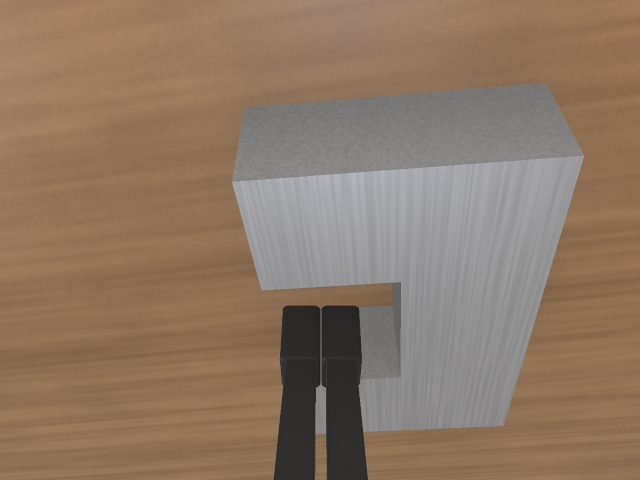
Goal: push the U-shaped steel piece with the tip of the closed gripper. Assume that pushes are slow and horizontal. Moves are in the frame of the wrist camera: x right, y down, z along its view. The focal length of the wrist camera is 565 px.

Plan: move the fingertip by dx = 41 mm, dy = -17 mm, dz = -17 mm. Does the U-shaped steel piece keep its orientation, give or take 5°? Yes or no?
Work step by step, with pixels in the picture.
The push goes from [320, 320] to [517, 252].
In the picture, it goes mostly right.
The center of mass is at [412, 294]. Projected to the push's height, it's at [414, 312].
The push's line passes above the center of mass.
Pushing right, above the center of mass, turns it clockwise.
Answer: No

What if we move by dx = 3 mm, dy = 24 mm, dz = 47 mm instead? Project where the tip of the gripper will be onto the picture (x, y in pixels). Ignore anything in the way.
[328, 373]

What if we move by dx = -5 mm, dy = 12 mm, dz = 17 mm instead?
[302, 354]

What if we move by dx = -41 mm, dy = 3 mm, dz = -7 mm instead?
[140, 337]
